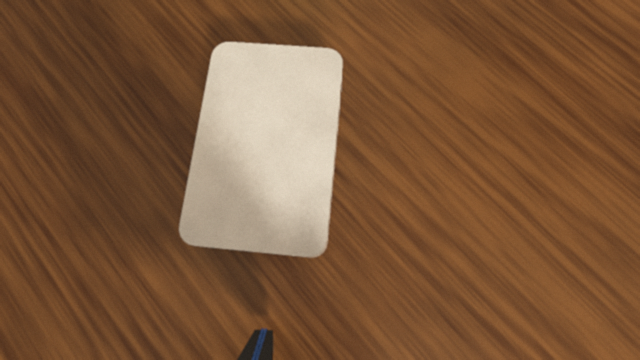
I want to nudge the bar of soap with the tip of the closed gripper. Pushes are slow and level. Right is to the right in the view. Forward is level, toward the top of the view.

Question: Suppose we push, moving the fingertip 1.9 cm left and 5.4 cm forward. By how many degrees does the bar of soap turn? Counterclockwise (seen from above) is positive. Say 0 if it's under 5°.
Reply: -18

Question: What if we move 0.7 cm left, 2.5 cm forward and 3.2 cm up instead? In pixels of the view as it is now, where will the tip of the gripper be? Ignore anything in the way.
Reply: (222, 268)
